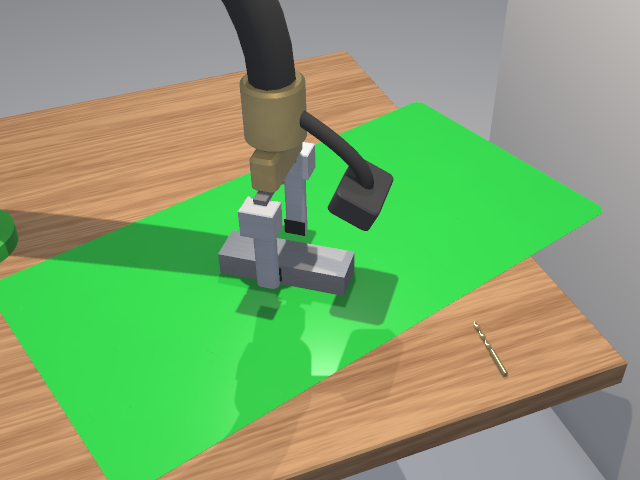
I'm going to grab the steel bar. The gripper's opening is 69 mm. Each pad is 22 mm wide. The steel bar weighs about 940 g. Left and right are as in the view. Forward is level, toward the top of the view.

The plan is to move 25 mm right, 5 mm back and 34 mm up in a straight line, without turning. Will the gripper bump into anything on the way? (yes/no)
no
